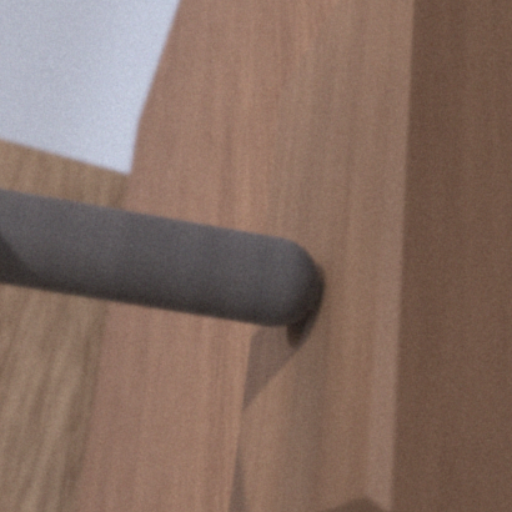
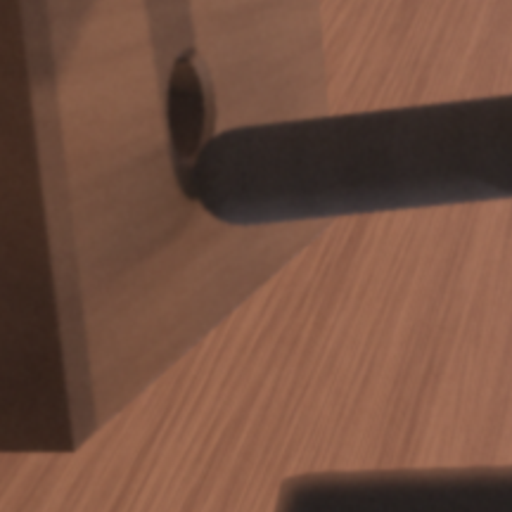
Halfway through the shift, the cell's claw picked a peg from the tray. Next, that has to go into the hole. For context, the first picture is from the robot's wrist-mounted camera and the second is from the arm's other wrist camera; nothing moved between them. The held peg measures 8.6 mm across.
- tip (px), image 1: [316, 289]
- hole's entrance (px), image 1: [295, 304]
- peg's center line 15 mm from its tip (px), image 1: [162, 263]
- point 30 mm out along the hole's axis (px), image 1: [2, 230]
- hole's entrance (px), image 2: [192, 108]
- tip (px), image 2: [198, 181]
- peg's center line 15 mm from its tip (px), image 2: [362, 162]
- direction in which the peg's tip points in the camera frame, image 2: [-0.97, 0.12, 0.20]
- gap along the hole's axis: 0.02 cm
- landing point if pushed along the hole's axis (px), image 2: [196, 181]
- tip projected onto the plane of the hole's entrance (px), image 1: [318, 289]

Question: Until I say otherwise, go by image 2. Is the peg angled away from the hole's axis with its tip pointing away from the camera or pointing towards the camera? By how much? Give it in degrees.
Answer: 3.7° away

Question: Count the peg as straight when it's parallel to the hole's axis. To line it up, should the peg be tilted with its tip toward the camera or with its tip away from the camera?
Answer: Tilt it 3.7° with its tip toward the camera.

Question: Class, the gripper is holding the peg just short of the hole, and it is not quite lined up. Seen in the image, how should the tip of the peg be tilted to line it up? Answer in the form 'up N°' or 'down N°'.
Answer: up 4.5°

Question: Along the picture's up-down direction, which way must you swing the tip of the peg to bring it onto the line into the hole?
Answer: Upward
